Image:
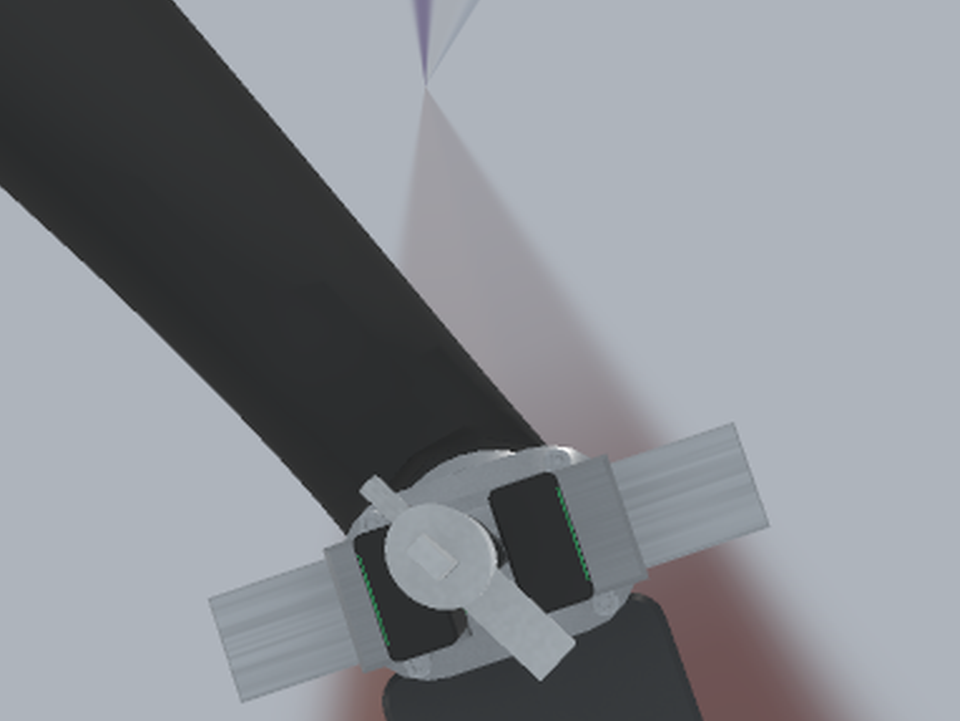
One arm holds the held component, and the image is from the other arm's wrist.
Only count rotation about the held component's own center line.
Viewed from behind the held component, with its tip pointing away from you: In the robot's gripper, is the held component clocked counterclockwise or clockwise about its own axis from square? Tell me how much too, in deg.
28 deg clockwise
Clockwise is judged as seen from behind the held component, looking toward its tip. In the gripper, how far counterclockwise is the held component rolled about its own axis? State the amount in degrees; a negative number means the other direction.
-28
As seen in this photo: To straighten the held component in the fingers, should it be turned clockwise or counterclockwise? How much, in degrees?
28 deg clockwise
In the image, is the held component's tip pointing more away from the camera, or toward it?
Toward
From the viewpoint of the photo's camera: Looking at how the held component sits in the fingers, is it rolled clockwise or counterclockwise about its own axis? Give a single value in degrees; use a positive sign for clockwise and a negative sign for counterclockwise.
-28
